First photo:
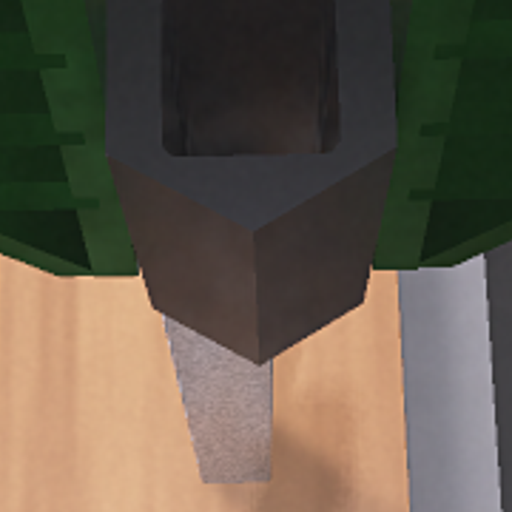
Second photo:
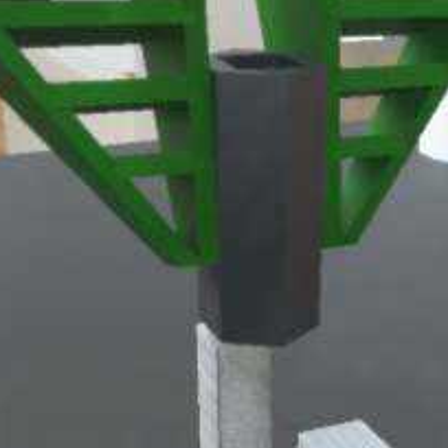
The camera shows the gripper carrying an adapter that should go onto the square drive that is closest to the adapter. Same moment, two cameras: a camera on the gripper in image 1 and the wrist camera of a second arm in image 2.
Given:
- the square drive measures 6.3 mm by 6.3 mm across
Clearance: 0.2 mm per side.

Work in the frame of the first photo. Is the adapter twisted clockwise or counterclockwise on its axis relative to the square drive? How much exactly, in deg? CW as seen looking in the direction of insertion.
0 deg

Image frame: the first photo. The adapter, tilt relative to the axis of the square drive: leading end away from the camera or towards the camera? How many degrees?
1 deg away

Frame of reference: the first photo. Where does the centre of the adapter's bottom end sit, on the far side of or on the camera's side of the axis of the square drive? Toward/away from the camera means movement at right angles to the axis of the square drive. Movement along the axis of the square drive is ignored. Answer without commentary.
camera's side

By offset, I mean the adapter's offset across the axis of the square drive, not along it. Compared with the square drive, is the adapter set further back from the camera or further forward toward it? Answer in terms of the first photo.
Further forward

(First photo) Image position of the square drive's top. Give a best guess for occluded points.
(213, 232)

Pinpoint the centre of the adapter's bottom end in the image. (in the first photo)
(256, 248)

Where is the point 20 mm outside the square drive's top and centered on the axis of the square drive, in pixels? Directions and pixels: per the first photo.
(199, 101)

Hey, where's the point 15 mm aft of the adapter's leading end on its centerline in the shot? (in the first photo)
(253, 165)

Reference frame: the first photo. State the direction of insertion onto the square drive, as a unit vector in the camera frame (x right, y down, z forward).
[0.01, 0.33, 0.94]

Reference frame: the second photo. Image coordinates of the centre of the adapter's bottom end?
(258, 324)

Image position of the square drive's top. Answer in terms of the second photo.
(234, 331)

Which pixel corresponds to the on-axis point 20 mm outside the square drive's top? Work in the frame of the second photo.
(231, 144)

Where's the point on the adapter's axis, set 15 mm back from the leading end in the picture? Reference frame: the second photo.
(259, 187)

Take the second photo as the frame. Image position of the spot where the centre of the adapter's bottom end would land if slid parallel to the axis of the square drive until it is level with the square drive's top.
(259, 332)

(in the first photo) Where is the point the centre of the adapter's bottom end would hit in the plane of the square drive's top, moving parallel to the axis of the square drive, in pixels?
(256, 252)
